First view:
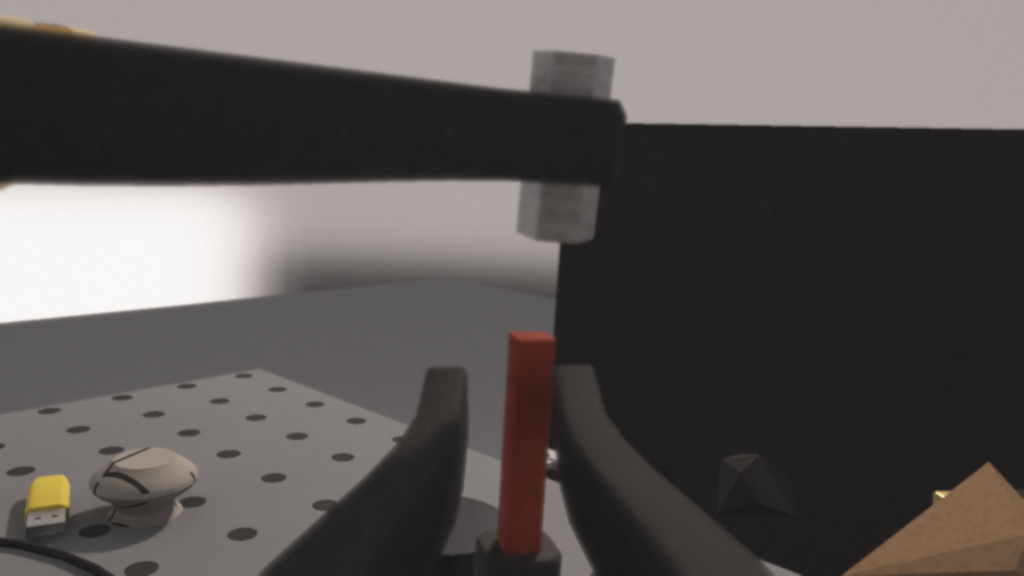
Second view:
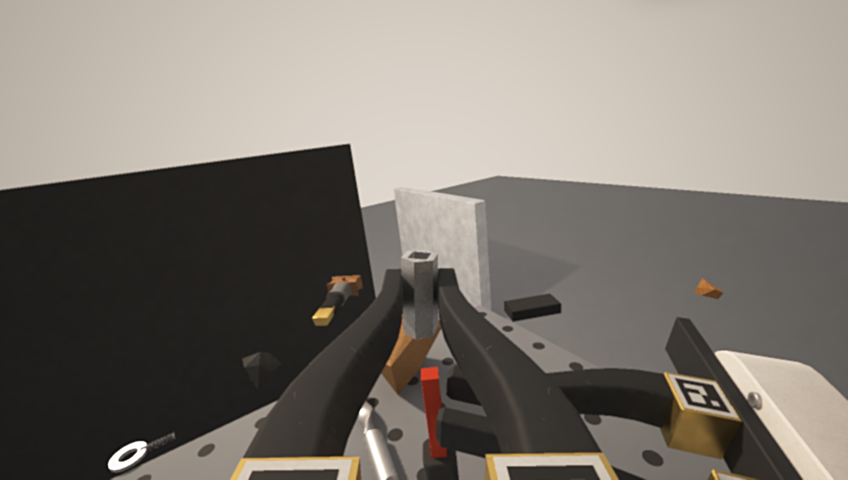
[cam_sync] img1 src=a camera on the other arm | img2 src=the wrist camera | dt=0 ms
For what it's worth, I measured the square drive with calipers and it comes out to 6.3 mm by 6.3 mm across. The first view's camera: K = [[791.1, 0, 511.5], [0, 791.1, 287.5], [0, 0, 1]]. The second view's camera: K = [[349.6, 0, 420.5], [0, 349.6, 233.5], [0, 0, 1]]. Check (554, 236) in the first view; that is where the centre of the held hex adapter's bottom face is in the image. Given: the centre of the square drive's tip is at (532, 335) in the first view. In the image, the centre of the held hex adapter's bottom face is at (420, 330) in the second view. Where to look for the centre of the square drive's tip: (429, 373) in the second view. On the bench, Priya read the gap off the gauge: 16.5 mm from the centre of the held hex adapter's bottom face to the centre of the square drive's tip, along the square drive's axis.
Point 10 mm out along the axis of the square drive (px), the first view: (536, 276)
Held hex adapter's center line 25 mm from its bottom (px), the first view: (571, 81)

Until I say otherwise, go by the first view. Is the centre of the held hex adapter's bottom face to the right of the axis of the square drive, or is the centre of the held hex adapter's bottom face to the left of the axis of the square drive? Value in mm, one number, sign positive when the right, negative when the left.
3
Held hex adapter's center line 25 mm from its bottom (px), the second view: (419, 266)

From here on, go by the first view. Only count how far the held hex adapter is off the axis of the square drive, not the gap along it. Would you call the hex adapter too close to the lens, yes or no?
No

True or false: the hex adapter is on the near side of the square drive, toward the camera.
False
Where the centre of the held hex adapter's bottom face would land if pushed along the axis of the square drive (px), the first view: (547, 333)

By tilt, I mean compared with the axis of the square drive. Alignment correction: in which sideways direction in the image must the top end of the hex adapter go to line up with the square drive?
Left

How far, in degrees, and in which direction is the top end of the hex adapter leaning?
2° to the right
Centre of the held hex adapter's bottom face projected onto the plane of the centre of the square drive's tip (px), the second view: (425, 367)
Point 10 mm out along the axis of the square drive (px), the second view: (426, 350)

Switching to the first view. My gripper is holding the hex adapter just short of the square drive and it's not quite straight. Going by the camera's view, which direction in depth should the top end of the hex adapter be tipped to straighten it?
Away from the camera

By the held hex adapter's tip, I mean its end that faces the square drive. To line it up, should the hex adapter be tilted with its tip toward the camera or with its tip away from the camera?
Tilt it 5° with its tip toward the camera.

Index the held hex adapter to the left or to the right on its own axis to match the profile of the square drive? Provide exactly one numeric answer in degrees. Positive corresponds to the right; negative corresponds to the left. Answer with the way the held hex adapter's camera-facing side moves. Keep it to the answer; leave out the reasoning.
17

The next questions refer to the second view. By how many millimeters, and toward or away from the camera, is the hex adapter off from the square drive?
3 mm away from the camera.

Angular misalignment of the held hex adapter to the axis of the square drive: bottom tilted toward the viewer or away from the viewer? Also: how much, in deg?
0°
